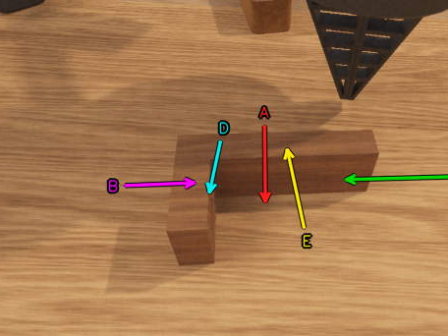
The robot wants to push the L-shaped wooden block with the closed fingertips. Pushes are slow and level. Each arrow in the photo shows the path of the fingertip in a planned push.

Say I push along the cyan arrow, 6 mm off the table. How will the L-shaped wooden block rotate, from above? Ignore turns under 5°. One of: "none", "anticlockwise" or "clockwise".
anticlockwise
